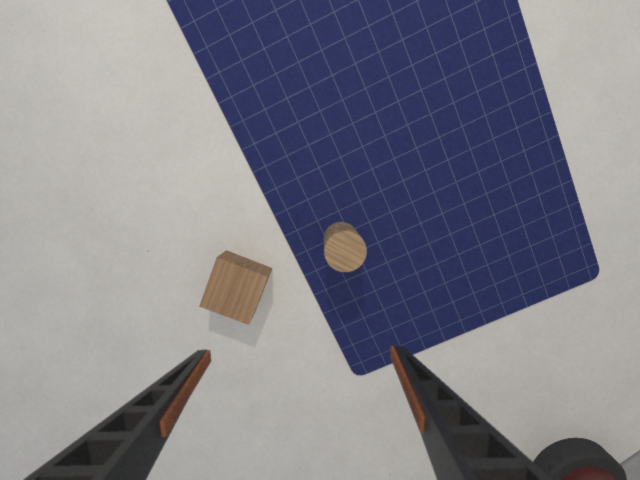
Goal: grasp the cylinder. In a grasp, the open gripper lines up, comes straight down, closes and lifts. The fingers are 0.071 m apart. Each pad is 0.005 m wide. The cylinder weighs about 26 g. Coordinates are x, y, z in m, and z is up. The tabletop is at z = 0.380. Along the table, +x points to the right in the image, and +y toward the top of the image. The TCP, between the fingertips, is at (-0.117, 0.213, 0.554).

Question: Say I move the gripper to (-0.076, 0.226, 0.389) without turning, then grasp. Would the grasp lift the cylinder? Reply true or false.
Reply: true

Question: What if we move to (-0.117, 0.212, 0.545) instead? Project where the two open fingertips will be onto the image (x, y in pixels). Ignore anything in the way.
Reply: (218, 345) and (385, 342)

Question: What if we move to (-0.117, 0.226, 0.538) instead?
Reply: (221, 307) and (383, 303)
